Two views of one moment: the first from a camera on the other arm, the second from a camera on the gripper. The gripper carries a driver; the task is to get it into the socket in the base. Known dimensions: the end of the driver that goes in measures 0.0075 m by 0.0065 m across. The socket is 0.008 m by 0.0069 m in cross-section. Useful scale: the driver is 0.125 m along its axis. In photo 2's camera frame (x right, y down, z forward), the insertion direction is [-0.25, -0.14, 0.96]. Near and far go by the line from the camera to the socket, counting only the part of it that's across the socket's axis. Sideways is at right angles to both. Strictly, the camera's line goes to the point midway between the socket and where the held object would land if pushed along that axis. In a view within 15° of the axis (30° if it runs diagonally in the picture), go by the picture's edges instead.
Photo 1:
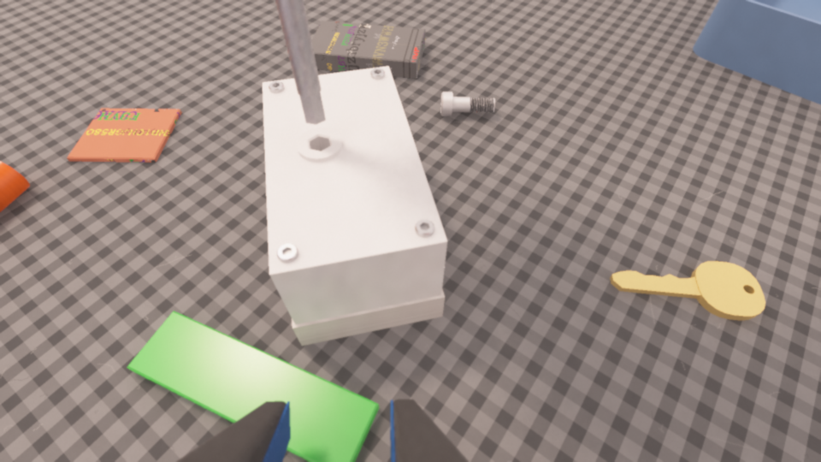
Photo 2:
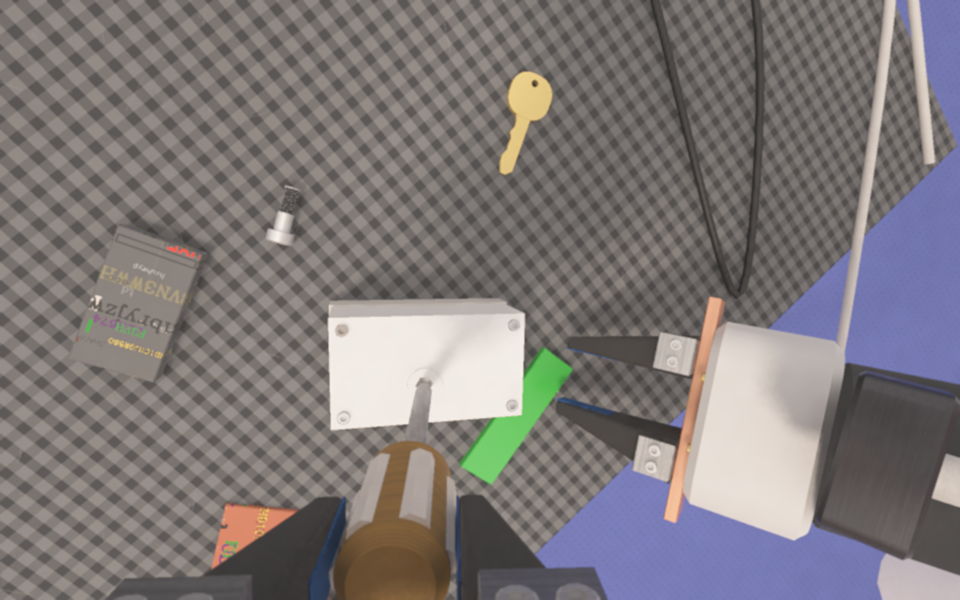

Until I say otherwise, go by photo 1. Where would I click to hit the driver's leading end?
(315, 119)

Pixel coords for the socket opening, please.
(319, 142)

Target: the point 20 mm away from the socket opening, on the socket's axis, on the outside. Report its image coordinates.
(308, 92)

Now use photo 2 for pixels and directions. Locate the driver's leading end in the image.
(423, 390)

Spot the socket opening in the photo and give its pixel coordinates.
(424, 385)

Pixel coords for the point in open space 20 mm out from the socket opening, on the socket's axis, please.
(431, 399)

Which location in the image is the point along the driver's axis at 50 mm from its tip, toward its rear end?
(416, 436)

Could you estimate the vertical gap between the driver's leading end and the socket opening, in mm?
8 mm

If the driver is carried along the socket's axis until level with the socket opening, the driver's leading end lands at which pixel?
(421, 384)

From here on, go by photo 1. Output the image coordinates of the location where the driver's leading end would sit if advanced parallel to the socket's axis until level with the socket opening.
(320, 139)

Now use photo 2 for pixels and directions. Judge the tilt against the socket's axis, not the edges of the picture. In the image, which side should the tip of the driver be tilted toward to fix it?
Left

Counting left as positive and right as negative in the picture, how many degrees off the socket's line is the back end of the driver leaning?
10°

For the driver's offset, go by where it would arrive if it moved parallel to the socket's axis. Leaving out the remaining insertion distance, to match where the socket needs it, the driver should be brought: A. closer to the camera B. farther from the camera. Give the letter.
B

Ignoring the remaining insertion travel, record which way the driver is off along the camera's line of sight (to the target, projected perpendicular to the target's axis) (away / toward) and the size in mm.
Toward, 1 mm

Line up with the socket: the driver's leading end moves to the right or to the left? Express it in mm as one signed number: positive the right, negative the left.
1
